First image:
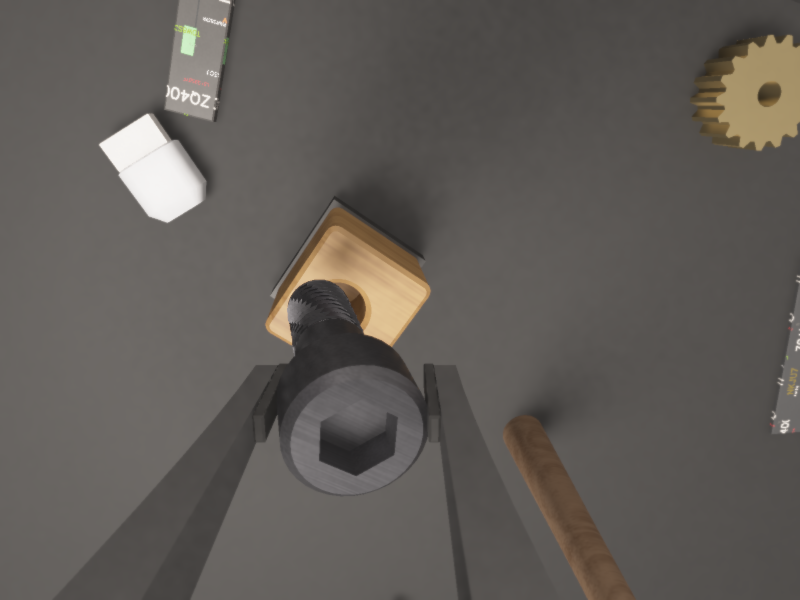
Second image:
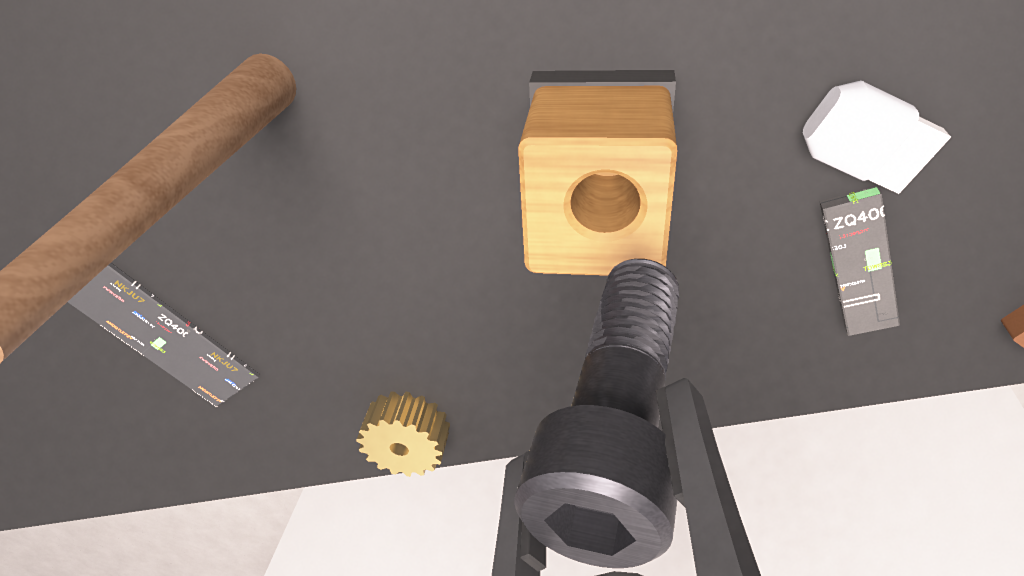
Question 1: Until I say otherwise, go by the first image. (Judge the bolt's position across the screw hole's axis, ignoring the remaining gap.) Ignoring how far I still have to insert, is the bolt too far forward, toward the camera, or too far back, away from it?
It's too far forward.

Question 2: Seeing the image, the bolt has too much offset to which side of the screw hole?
The left

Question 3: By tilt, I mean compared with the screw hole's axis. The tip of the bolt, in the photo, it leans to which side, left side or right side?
left

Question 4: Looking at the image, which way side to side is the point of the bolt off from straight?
Left
